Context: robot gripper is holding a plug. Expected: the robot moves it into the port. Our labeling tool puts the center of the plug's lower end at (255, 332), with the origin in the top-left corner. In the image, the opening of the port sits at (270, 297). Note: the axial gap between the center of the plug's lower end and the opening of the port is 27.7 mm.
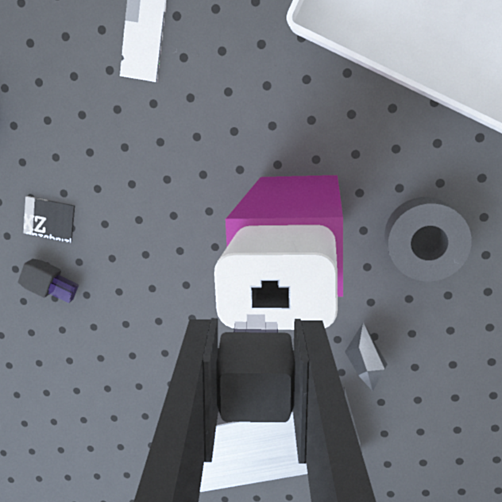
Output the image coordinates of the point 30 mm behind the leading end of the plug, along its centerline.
(255, 386)
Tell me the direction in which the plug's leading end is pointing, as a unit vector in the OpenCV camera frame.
[0.02, -0.25, 0.97]
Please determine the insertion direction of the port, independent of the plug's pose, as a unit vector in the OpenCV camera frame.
[0.14, -0.25, 0.96]
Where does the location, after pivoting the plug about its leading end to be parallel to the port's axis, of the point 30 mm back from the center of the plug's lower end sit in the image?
(239, 386)
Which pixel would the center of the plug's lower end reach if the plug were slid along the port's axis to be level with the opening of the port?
(266, 297)
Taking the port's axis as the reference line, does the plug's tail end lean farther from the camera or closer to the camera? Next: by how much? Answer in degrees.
Closer, 2°
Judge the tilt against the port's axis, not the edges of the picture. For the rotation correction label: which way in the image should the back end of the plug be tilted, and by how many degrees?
Left, 7°
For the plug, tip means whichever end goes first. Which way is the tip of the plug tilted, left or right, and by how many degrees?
Left, 7 degrees
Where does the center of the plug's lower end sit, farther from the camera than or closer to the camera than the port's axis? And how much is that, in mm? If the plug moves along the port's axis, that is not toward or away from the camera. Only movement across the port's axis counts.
Farther, 0.4 mm
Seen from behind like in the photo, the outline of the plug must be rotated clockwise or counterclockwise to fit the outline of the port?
counterclockwise
